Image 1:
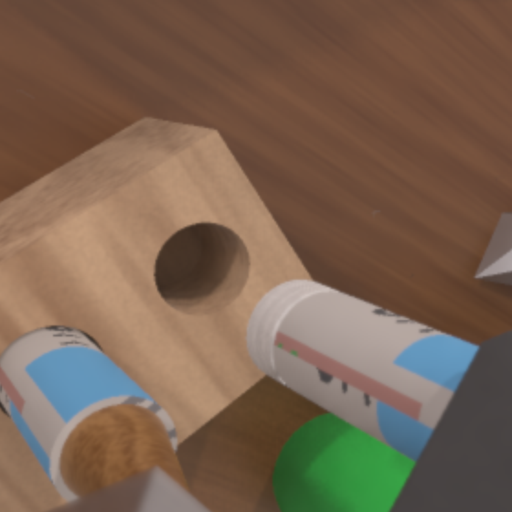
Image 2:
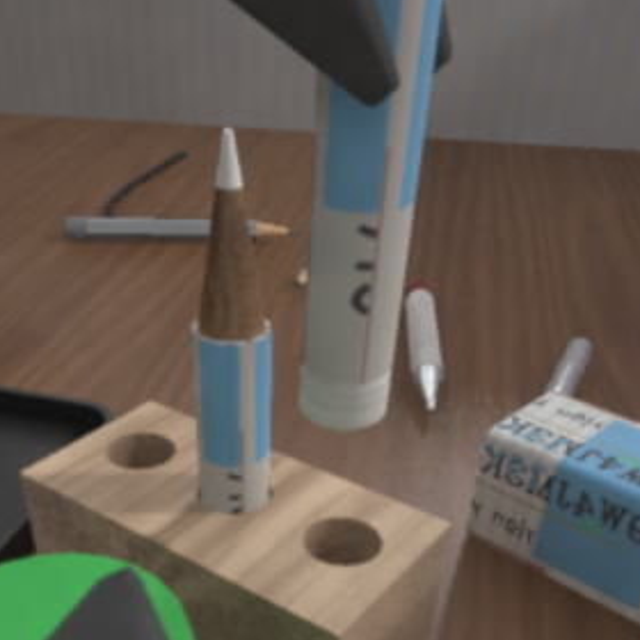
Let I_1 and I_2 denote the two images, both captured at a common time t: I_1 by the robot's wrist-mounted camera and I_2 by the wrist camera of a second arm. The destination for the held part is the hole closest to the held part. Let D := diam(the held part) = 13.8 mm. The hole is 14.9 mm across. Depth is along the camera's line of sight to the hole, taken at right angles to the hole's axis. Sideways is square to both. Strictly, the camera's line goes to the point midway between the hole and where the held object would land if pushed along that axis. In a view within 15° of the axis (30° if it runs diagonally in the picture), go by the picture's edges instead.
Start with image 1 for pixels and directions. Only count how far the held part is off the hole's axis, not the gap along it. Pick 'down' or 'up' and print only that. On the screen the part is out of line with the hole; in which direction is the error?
down
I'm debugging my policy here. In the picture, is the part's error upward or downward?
Downward
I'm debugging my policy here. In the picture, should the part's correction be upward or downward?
Upward
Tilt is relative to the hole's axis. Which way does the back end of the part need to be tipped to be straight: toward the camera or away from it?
The back end needs to be tipped toward the camera.
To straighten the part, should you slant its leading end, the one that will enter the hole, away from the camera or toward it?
away
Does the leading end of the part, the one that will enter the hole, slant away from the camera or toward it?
toward
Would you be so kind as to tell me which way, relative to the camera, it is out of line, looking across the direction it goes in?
Away from the camera
